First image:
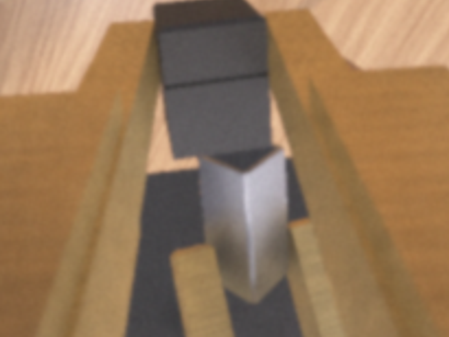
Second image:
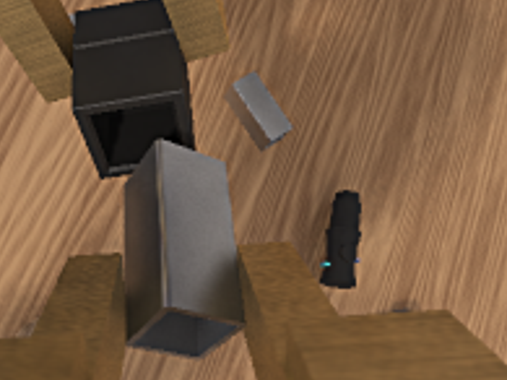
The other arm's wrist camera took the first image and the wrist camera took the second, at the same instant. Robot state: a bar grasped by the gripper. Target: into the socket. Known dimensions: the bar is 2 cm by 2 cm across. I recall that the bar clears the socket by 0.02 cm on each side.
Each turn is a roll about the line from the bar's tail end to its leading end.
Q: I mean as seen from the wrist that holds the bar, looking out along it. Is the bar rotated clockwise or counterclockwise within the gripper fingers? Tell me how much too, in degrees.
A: Clockwise, 32°
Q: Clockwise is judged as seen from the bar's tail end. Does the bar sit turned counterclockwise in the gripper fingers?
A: No
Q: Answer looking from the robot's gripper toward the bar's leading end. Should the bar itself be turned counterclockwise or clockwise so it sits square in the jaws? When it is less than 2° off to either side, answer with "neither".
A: Counterclockwise
